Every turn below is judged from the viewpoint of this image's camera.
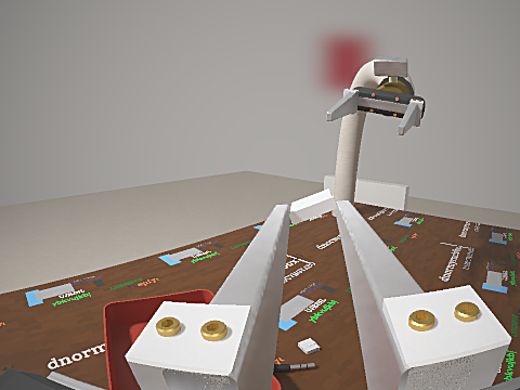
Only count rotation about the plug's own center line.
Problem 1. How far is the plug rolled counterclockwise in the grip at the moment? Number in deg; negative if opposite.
18
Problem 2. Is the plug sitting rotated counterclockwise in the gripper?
Yes
